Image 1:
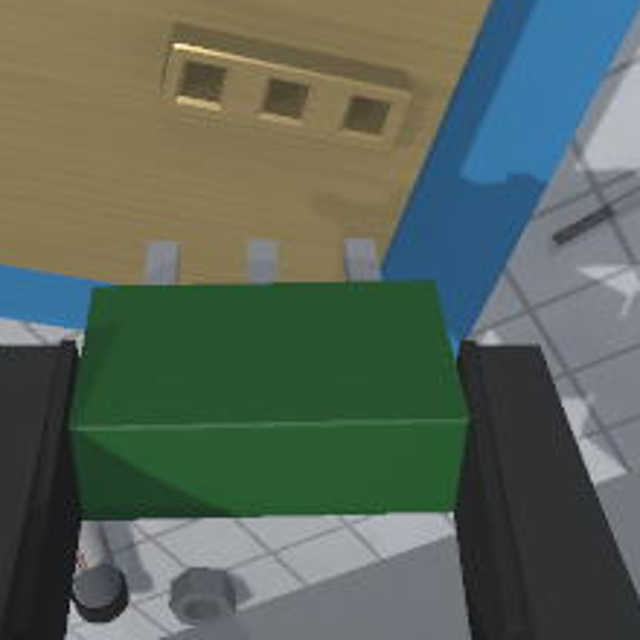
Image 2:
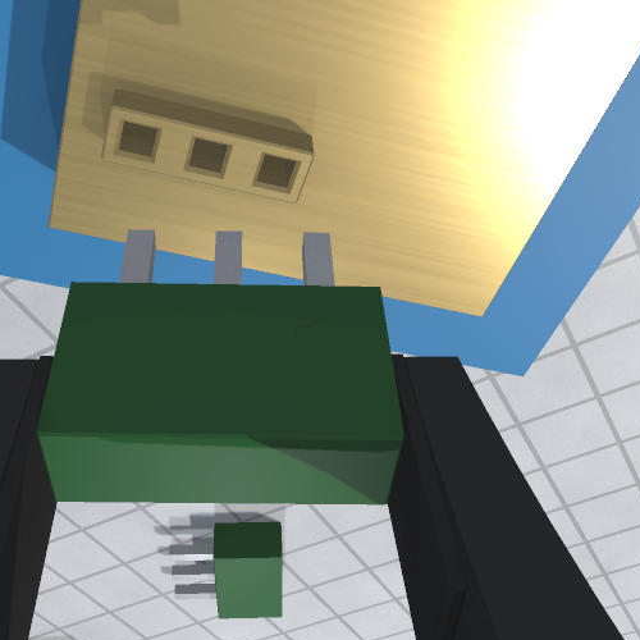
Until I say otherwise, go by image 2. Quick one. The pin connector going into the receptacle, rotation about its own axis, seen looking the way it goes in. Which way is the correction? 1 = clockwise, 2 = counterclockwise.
1

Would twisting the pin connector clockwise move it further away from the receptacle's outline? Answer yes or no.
No

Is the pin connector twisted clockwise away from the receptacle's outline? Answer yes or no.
No

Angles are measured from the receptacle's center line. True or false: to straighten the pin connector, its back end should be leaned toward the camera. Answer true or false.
true

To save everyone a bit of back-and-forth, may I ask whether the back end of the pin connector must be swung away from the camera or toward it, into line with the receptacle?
Toward

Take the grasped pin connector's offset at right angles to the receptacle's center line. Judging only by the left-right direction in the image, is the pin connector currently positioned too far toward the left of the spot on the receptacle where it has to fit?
No

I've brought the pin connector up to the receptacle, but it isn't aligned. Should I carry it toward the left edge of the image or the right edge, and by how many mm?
The left edge, 3.8 mm

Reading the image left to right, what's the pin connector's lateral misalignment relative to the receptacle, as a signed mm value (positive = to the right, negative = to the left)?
+3.8 mm

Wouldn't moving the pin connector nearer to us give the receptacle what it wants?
No

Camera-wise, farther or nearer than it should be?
Nearer
